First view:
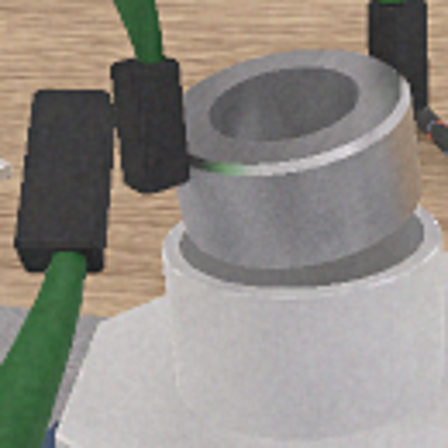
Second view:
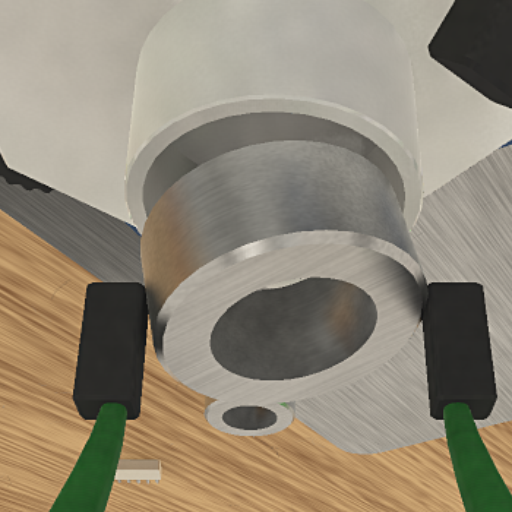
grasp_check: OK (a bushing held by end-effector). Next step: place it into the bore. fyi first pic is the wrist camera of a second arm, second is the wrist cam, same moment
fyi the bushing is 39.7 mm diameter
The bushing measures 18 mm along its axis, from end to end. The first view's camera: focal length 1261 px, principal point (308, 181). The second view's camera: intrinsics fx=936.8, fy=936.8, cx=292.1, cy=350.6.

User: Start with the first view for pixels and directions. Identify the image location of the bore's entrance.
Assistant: (301, 234)
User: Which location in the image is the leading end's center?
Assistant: (302, 197)
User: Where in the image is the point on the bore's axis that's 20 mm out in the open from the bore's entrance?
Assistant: (294, 120)
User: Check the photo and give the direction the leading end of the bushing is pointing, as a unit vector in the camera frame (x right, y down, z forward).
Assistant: [0.16, 0.85, 0.51]
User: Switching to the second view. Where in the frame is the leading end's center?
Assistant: (271, 239)
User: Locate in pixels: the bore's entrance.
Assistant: (274, 206)
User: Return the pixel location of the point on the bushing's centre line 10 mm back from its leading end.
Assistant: (284, 290)
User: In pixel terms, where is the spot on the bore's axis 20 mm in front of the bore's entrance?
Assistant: (273, 314)
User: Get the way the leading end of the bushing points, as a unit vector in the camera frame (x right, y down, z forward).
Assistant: [-0.20, -0.81, 0.55]
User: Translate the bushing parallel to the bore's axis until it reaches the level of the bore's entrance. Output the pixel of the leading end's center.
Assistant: (271, 205)
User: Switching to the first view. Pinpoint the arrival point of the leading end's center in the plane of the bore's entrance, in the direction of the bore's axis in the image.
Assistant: (304, 234)
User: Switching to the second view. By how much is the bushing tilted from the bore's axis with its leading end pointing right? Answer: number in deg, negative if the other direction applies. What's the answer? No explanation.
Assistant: -11.0
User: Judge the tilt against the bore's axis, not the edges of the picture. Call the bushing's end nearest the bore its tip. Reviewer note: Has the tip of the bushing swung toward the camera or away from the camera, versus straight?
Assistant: The tip has swung 4.5° away from the camera.
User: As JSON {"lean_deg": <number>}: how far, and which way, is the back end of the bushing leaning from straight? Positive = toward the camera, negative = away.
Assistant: {"lean_deg": 4.5}
